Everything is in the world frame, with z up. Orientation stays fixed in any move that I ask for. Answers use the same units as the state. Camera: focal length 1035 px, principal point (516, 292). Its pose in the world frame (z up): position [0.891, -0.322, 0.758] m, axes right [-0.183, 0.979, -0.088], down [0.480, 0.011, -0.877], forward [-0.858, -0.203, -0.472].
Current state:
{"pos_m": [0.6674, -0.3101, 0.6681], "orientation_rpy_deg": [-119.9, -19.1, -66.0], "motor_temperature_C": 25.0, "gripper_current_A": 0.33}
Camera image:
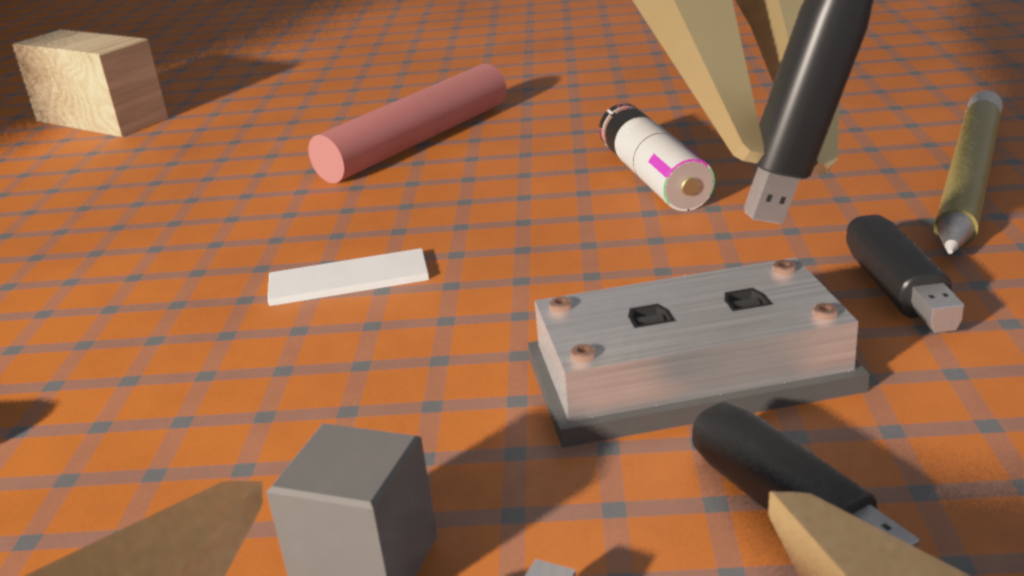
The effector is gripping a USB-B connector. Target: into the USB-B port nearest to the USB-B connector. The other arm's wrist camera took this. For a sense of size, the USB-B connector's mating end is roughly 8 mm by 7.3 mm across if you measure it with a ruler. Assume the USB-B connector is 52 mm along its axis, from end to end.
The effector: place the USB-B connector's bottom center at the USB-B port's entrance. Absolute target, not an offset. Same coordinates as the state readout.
[0.6671, -0.3131, 0.6458]

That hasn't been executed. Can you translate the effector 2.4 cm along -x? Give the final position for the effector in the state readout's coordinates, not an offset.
[0.6434, -0.3101, 0.6681]
